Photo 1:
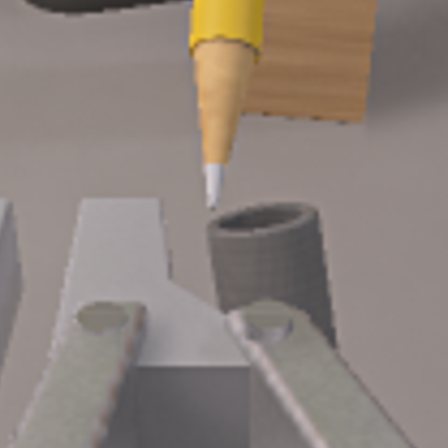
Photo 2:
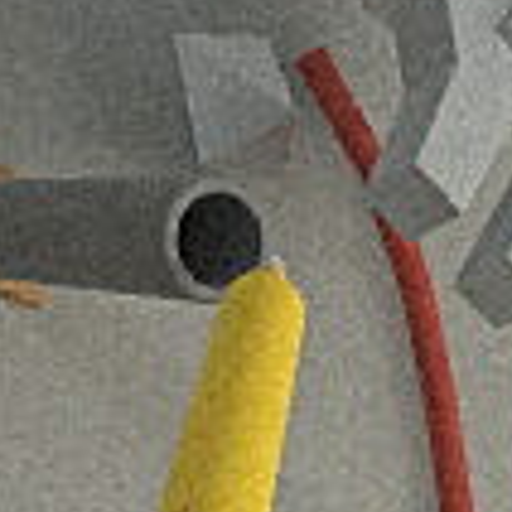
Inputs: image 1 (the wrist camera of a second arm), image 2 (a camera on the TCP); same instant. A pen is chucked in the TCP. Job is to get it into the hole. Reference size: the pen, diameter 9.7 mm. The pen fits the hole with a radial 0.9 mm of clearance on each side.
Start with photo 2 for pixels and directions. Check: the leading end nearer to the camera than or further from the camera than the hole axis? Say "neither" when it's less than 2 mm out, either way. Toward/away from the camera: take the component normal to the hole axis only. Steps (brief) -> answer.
Photo 2: leading end at x=275, y=260, hole at x=220, y=241
Photo 1: leading end at x=212, y=206, hole at x=261, y=217
Let g be the gap along the axis, d the offset away from photo 2's camera, and s the offset downward in photo 2
s ≈ 1.9 mm
In photo 2 it looks 6.9 mm out along the axis: 0.42 g + 0.91 d - 0.01 s = 6.9
In photo 1 it looks 2.3 mm out along the axis: 0.97 g - 0.14 d + 0.18 s = 2.3
Solving: g = 2.9 mm, d = 6.3 mm
=> further
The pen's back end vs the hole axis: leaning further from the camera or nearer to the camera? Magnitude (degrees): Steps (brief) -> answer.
Leading end at x=275, y=260
50 mm back along its center line: x=242, y=398
If it were straight, that would be at x=487, y=274
The difference has a component of 202.5 px nearer to the camera
At about 8.41 px/mm, that's 202.5 / 8.41 = 24.1 mm
Its back end leans asin(24.1 / 50) = 29° that way, so its leading end points further from the camera
=> nearer, 29°
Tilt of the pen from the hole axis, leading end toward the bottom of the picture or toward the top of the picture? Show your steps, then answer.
Leading end at x=275, y=260
50 mm back along its center line: x=242, y=398
If it were straight, that would be at x=487, y=274
The difference has a component of 135.7 px toward the bottom of the picture
At about 10.0 px/mm, that's 135.7 / 10.0 = 13.6 mm
Its back end leans asin(13.6 / 50) = 16° that way, so its leading end points toward the top of the picture
=> up
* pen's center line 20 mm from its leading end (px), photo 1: x=223, y=65
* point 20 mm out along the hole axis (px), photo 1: x=238, y=66
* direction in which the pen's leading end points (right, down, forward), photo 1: [-0.07, 0.97, -0.24]
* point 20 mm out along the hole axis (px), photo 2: x=292, y=244
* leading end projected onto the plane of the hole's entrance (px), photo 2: x=265, y=259
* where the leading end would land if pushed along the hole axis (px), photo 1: x=216, y=228
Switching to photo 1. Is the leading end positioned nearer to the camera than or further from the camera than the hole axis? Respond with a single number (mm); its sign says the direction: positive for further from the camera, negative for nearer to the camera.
-2.3
